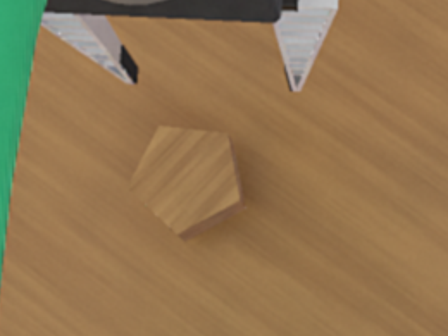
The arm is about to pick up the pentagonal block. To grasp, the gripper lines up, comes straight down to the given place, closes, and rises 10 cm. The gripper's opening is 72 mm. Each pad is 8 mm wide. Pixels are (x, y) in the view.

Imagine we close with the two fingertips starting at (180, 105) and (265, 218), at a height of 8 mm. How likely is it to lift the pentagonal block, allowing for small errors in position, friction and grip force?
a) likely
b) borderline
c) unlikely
b
